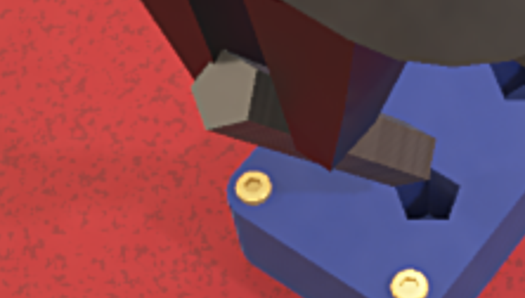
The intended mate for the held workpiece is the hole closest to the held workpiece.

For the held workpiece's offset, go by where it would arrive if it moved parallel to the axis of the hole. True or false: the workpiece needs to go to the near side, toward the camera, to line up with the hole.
True
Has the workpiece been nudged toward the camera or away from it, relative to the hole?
Away from it
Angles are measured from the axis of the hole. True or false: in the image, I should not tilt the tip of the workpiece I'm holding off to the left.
False
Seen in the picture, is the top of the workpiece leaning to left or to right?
left
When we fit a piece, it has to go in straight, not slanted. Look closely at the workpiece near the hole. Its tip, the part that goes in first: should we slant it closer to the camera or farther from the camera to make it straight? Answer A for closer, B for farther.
A
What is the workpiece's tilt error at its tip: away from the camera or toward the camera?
The tip is off by 20° away from the camera.
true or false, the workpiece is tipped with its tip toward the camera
false
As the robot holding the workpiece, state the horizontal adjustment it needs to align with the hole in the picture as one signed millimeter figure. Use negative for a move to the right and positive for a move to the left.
-3.3 mm
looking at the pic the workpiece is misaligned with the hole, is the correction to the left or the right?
to the right
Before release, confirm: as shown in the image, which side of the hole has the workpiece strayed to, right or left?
Left
